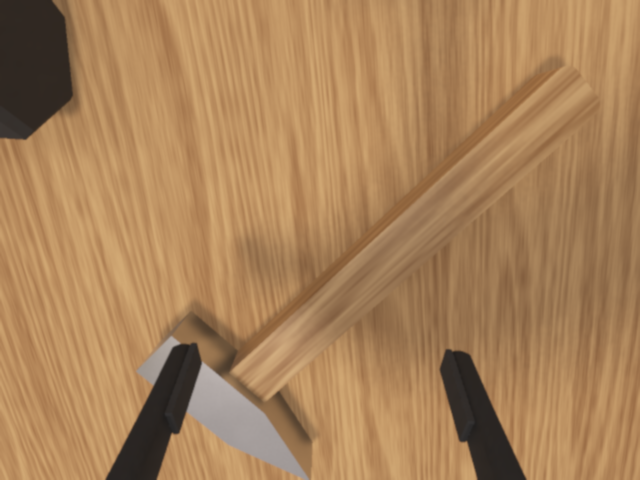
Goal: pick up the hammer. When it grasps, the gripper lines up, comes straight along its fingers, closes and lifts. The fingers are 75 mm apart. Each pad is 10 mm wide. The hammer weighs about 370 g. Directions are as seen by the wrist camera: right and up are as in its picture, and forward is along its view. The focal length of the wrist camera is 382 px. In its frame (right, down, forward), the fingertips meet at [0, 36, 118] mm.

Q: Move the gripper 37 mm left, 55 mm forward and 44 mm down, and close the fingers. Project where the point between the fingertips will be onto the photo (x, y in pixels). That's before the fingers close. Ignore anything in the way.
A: [238, 416]

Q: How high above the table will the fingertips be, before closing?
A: 19 mm

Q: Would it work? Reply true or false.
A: true

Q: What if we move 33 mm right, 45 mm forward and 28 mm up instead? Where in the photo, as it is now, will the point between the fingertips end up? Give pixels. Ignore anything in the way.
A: [398, 257]

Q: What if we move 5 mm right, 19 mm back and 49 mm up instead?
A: [341, 188]
